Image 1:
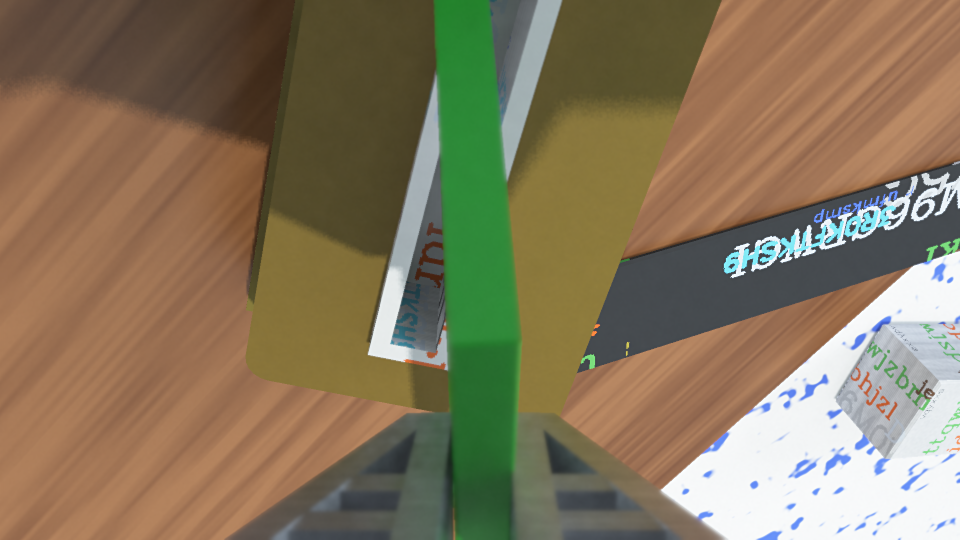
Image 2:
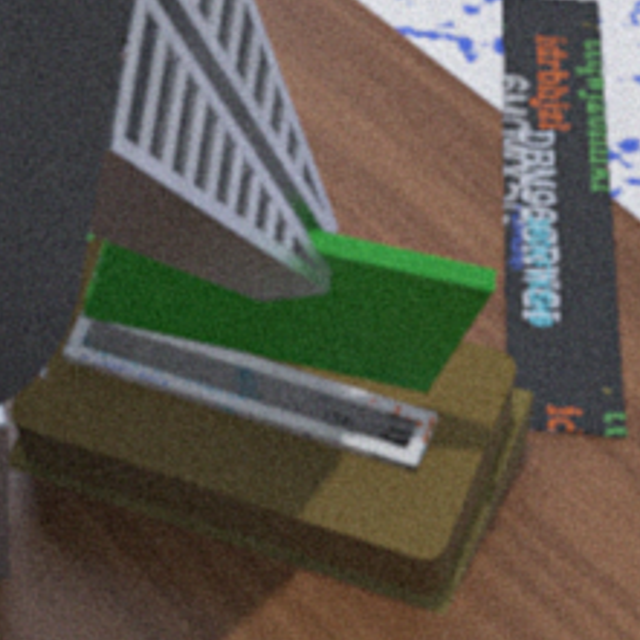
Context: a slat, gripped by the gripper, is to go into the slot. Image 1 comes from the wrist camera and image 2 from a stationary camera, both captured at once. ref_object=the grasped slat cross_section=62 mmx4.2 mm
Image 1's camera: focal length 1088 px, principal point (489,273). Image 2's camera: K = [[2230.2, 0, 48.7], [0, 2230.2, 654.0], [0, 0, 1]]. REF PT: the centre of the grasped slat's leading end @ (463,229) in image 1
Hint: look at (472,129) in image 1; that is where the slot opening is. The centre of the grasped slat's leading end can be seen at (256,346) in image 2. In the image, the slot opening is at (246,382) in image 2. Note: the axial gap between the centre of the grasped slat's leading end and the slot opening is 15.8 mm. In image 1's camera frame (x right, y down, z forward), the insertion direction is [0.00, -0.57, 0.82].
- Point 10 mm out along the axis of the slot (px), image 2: (242,356)
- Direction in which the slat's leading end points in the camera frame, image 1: [-0.06, -0.78, 0.62]
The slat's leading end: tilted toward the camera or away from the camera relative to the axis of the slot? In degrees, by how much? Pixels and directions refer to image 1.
Toward, 16.7°
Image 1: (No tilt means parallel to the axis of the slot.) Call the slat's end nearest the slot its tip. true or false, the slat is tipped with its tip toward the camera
true
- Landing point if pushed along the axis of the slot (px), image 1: (466,154)
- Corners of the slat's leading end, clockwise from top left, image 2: (85,297), (429,374), (426,394), (81,318)
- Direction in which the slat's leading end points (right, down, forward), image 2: [-0.15, 0.36, 0.92]
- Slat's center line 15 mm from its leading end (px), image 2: (277,303)
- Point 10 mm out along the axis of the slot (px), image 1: (471,174)
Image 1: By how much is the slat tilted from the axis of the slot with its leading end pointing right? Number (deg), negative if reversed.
-4.1
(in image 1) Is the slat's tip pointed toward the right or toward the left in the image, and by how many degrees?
Toward the left, 4.1°
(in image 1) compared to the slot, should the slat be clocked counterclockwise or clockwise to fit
clockwise
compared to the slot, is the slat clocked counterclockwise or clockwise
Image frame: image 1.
counterclockwise
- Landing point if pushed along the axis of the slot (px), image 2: (262,388)
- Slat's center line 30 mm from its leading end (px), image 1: (479,502)
